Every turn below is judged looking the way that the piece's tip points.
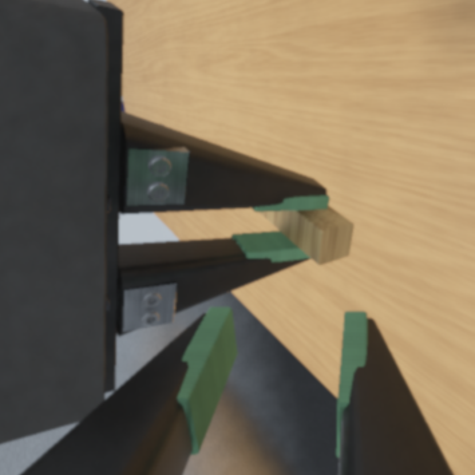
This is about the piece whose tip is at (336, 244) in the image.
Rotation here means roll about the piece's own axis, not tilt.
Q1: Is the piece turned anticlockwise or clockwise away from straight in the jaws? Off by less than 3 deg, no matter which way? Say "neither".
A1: clockwise
